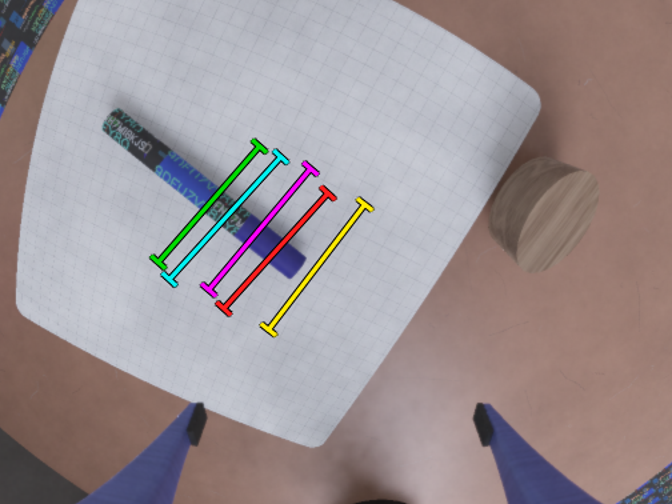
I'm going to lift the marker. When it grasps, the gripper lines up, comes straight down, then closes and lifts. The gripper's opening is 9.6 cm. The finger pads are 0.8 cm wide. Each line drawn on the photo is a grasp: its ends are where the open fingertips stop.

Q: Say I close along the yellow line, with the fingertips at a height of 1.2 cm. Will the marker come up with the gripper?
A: No.
